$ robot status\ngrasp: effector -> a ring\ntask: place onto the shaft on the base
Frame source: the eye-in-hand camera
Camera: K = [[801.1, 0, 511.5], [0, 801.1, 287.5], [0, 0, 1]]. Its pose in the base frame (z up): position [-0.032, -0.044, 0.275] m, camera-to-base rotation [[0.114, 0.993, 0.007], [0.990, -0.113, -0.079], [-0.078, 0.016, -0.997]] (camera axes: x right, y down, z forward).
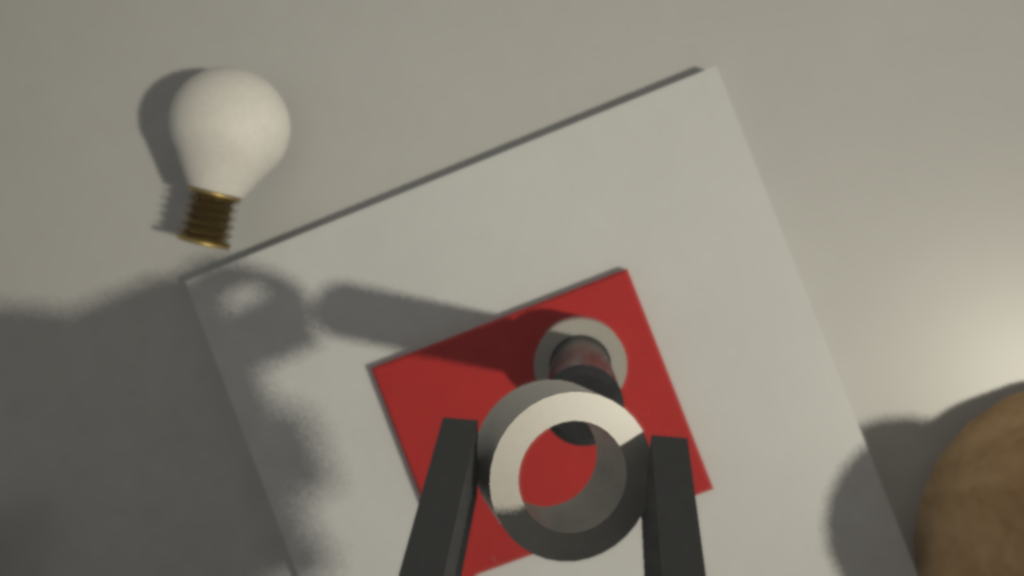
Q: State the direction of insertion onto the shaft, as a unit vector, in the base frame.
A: [0.00, 0.00, -1.00]
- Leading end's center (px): [548, 455]
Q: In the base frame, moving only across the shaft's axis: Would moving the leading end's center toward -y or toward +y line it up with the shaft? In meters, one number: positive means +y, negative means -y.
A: 0.0049
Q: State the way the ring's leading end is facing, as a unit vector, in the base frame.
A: [-0.04, -0.30, -0.95]
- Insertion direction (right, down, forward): [0.08, -0.02, 1.00]
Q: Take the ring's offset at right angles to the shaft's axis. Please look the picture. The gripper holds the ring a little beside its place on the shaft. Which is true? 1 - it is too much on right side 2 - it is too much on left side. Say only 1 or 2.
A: 2
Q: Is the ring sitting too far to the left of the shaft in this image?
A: Yes
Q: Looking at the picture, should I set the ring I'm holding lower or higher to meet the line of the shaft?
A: higher
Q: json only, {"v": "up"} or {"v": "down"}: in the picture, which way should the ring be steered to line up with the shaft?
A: {"v": "up"}
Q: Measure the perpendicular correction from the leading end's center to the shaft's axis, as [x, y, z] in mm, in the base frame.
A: [-3.5, 4.9, 0.0]
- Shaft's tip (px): [582, 406]
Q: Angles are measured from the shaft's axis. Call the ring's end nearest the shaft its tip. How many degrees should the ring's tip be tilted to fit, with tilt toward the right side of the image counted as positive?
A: 18°
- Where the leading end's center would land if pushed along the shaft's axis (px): [551, 434]
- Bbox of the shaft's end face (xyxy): [550, 374, 615, 439]
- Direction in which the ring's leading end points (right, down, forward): [-0.23, -0.02, 0.97]
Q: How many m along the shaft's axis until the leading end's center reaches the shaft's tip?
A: Unclear when looking along the axis: roughly 0.0110 to 0.0230 m. A look from the side would help.
